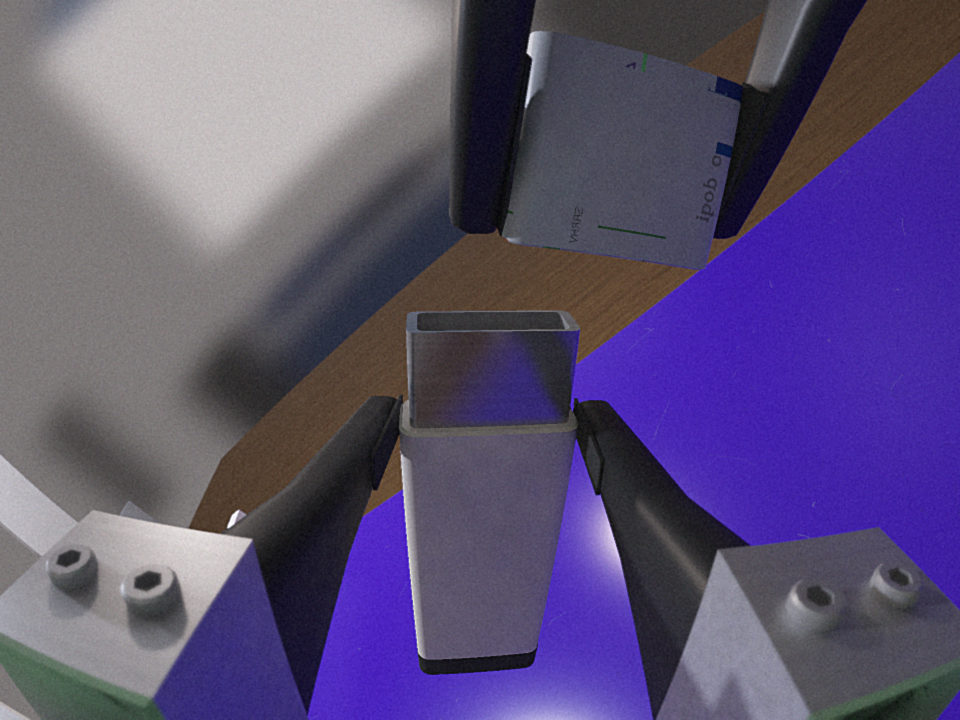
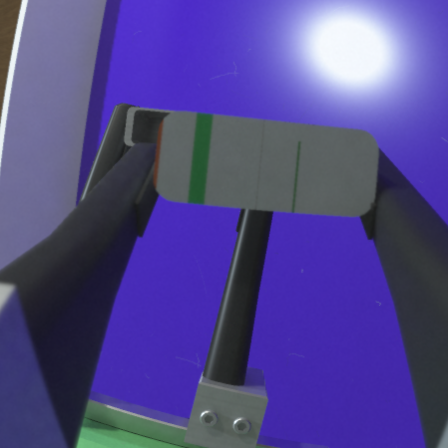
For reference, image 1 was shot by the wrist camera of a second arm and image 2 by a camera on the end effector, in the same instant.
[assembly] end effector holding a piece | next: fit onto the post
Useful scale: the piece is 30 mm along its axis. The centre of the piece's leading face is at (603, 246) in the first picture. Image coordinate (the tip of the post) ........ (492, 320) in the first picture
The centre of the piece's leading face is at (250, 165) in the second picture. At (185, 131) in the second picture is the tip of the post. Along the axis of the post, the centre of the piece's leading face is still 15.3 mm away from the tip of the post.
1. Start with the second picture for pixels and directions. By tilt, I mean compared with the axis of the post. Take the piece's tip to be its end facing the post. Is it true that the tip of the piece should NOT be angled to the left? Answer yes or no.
yes

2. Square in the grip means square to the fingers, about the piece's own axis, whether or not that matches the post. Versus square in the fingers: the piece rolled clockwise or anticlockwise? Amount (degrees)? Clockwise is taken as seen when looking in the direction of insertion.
5° clockwise

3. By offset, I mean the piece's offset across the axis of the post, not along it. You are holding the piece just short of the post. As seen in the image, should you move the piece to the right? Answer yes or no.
No

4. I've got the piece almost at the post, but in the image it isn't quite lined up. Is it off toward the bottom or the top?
bottom

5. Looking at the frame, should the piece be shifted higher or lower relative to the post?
Higher
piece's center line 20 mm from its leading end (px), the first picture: (625, 123)
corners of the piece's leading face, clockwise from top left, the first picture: (493, 224), (675, 250), (712, 273), (505, 243)
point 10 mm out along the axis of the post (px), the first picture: (494, 265)
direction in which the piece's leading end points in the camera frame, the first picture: [-0.13, 0.89, 0.43]
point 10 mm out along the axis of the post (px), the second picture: (179, 128)
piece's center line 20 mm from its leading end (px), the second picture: (261, 165)
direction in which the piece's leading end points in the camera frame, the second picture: [-0.08, 0.11, 0.99]
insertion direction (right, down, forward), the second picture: [0.01, 0.12, 0.99]
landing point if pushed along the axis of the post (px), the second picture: (250, 166)
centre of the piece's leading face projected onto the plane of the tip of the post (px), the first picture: (592, 334)
